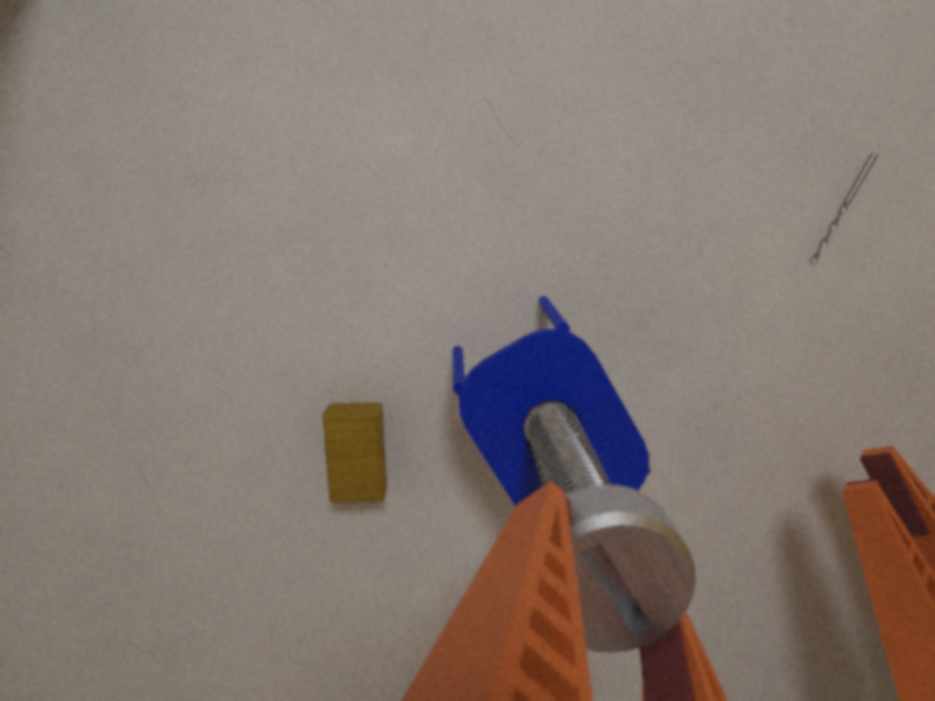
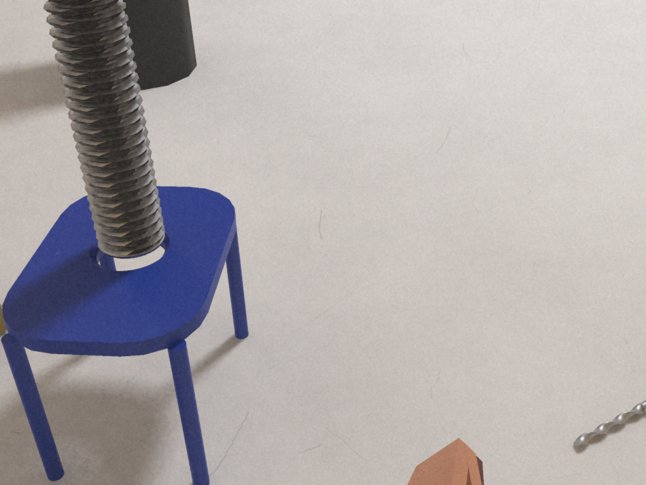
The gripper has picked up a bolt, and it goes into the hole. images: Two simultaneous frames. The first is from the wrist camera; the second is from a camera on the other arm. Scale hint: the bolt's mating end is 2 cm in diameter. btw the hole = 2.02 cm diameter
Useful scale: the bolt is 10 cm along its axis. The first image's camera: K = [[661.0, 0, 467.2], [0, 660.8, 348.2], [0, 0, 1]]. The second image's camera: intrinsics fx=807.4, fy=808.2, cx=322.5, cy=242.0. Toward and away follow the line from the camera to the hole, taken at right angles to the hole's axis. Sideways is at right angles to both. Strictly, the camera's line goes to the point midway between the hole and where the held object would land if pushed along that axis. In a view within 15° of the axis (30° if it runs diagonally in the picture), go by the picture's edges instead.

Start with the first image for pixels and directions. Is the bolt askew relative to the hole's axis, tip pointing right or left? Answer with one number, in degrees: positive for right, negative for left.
0.0
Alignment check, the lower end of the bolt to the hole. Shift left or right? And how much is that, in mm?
Left, 1 mm
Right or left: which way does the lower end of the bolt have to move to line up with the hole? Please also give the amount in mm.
Left, 1 mm
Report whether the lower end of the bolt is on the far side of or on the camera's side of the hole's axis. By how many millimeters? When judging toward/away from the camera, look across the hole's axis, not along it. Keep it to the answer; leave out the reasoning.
Camera's side, 1 mm
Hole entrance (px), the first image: [551, 429]
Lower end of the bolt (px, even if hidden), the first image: [552, 427]
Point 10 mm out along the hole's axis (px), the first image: [555, 439]
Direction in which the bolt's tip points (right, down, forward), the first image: [-0.03, -0.26, 0.96]
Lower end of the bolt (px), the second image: [132, 241]
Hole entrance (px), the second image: [130, 247]
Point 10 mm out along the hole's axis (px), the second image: [124, 218]
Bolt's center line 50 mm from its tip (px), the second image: [100, 83]
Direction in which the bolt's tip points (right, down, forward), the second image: [0.03, 0.83, 0.56]
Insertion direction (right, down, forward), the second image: [0.03, 0.83, 0.56]
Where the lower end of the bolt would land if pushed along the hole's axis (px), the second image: [133, 245]
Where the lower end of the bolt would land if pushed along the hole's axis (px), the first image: [551, 425]
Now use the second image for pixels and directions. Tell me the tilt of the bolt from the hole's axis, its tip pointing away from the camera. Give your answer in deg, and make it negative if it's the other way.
0.1
